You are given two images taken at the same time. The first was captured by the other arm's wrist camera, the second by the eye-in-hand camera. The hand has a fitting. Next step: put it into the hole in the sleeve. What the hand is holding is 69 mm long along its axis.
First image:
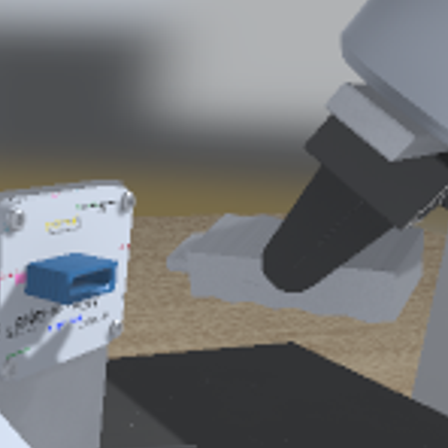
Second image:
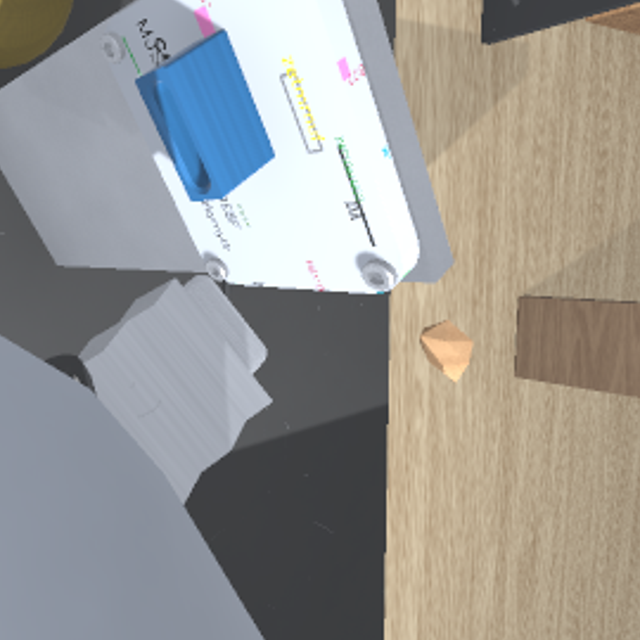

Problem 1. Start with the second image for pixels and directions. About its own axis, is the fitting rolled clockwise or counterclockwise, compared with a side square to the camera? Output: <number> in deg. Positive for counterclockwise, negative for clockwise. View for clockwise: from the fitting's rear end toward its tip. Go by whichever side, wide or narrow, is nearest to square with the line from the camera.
-15
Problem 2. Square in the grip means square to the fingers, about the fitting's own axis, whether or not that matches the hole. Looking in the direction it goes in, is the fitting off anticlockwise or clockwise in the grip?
anticlockwise
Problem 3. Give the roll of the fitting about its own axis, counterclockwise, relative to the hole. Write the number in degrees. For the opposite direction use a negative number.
19
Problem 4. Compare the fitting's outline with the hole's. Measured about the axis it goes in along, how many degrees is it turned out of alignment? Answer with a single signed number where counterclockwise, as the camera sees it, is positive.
+19 degrees
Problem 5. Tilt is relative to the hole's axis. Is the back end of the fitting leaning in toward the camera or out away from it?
toward
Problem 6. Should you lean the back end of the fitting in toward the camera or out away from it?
away
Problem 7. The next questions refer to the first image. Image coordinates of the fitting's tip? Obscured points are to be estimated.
(180, 251)
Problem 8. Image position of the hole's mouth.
(92, 282)
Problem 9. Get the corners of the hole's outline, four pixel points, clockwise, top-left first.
(72, 279), (113, 268), (111, 285), (71, 297)
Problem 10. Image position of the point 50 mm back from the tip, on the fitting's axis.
(336, 266)
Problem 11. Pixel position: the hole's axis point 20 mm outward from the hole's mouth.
(147, 295)
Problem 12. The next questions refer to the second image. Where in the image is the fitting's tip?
(232, 315)
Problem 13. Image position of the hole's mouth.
(179, 139)
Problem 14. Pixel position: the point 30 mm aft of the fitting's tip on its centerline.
(132, 415)
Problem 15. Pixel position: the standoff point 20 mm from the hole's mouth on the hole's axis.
(105, 191)
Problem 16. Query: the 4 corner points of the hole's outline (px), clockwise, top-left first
(145, 89), (163, 81), (211, 188), (193, 191)
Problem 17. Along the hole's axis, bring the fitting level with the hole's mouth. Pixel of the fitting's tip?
(269, 282)
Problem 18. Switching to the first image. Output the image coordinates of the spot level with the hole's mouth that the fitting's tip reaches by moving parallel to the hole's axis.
(149, 245)
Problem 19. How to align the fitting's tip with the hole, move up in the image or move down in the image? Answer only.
Down
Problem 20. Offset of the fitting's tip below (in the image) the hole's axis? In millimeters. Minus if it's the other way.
-16
